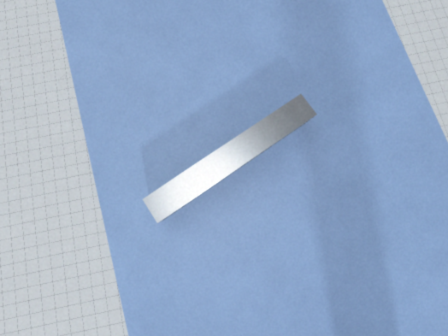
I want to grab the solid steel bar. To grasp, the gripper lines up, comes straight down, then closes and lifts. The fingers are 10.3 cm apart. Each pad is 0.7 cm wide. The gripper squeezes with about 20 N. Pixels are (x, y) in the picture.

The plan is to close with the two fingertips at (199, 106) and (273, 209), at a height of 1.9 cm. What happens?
It's held firmly, and lifts cleanly.
